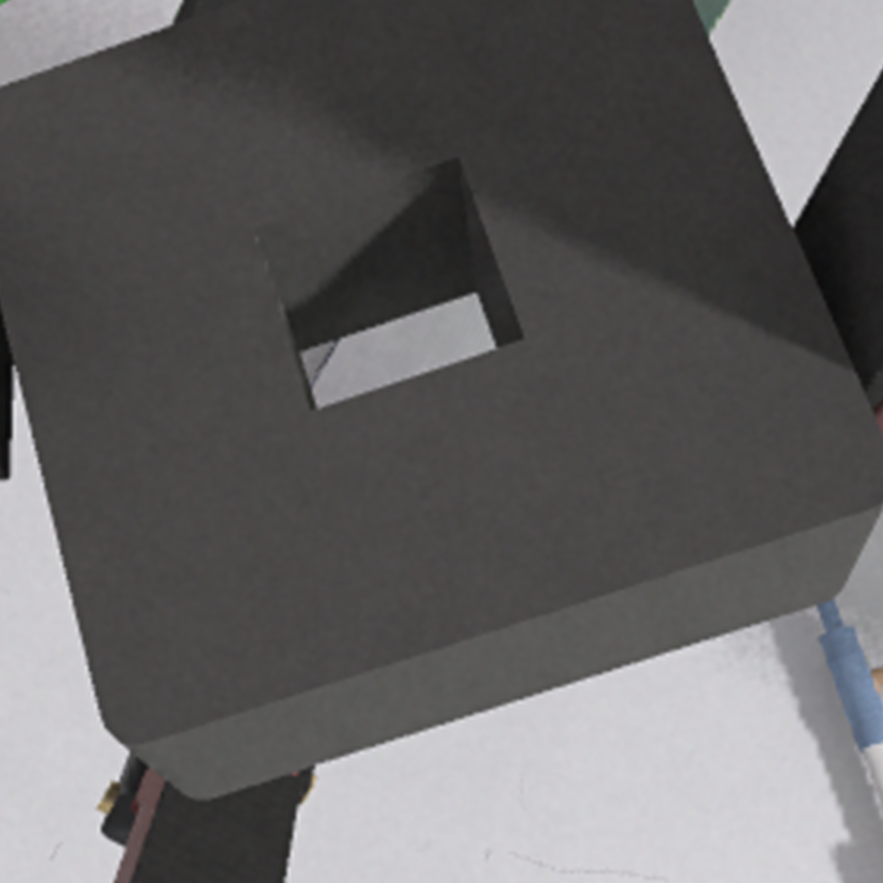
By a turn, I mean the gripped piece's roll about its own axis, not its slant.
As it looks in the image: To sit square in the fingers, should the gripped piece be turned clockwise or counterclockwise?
Clockwise
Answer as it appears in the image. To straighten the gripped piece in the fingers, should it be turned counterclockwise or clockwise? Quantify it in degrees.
Clockwise, 16.1°
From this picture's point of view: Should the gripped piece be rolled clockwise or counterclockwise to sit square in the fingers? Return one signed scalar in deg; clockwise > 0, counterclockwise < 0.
16.1
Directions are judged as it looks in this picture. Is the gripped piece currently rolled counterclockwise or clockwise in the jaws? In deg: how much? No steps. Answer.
Counterclockwise, 16.1°
